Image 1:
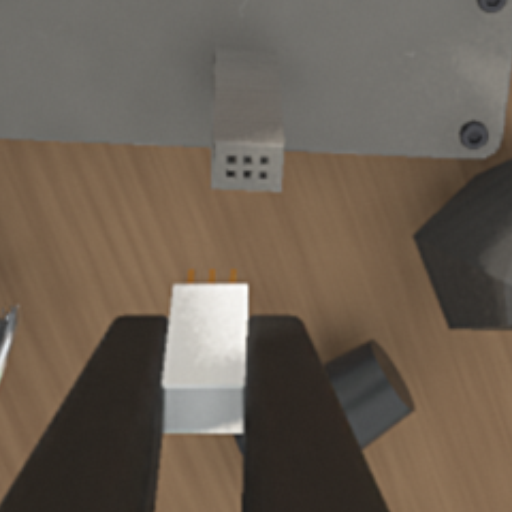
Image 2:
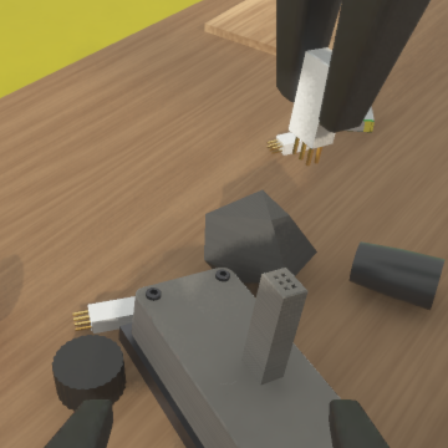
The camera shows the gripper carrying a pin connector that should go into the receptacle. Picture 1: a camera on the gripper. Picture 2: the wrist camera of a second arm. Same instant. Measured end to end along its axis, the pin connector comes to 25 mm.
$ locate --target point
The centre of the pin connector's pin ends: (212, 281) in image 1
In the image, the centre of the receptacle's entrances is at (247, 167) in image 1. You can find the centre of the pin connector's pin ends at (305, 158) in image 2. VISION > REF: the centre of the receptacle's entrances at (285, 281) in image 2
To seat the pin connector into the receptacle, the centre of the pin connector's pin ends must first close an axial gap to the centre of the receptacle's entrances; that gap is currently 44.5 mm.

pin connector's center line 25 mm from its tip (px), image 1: (203, 408)
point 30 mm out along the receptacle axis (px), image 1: (250, 277)
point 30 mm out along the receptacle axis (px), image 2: (308, 191)
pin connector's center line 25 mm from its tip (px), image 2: (329, 58)
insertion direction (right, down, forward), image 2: [-0.17, 0.80, 0.57]
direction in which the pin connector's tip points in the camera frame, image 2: [-0.16, 0.78, 0.61]
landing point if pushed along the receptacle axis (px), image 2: (269, 301)
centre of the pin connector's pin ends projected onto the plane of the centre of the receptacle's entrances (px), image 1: (215, 114)

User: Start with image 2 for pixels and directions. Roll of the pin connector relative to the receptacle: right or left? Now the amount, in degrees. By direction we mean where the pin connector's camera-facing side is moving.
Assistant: right, 3.5 deg

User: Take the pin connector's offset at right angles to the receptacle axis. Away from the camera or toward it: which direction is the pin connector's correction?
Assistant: Away from the camera.

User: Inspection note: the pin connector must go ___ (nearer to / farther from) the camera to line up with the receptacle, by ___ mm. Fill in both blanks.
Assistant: Farther from, 10.0 mm

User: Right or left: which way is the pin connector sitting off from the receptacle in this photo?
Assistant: left

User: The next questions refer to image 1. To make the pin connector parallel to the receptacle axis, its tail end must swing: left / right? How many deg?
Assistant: right, 1.5 deg
